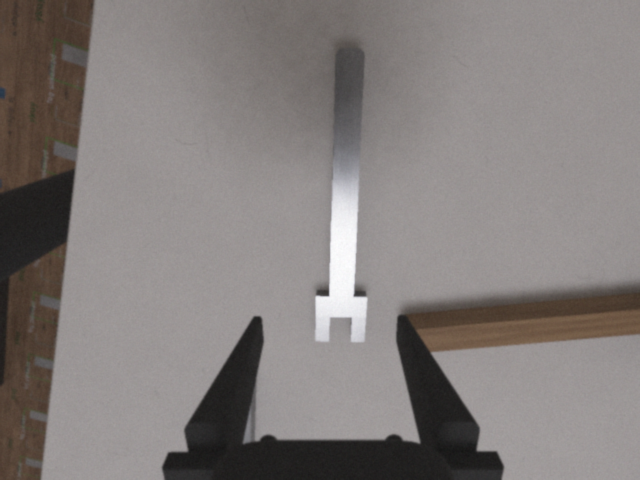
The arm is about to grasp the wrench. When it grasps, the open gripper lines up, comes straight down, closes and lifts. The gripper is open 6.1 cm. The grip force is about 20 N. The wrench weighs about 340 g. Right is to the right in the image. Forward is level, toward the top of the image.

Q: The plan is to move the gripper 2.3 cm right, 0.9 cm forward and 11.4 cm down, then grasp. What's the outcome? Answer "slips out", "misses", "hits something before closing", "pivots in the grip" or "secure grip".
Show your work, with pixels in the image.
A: Open fingertips: (318, 227) and (403, 225)
Their height above the table: 0.7 cm
Way in: clear.
The fingers overlap it by 0.4 cm from their tips.
Width at the pads: 1.7 cm
Once gripped, the pads press on it head-on.
Weight: about 340 g
Center of mass: (343, 226), 0.0 cm horizontally from the middle of where it's gripped
The pads can hold that.
Answer: secure grip
